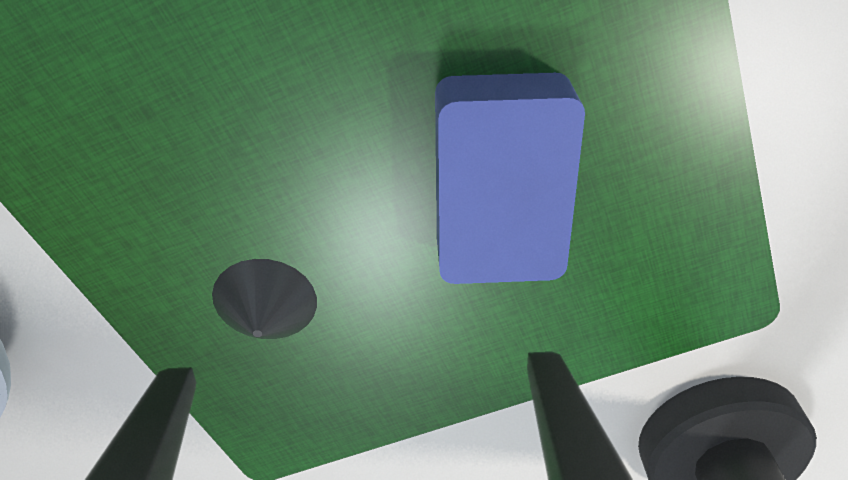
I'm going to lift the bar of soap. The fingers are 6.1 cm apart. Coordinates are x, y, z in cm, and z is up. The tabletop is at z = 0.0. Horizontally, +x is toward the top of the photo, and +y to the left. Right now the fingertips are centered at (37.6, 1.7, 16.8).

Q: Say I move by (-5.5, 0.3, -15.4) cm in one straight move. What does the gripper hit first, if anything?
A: The bar of soap

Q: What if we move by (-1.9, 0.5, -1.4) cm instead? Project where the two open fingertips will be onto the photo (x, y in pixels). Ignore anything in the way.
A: (202, 392) and (486, 379)
